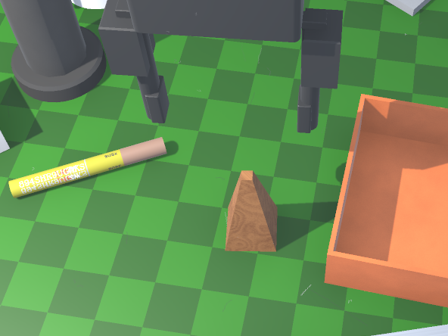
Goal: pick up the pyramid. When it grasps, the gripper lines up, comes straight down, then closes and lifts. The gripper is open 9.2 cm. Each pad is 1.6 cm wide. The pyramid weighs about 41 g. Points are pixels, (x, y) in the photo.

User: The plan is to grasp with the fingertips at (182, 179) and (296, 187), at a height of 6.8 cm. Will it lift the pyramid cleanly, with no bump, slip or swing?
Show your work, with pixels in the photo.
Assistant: Way in: clear.
The fingers overlap it by 1.9 cm from their tips.
Width at the pads: 1.7 cm
Once gripped, the pads press on it about 10° from head-on.
Weight: about 41 g
Center of mass: (250, 213), 0.2 cm horizontally from the middle of where it's gripped
The pads can hold that.
Answer: Yes
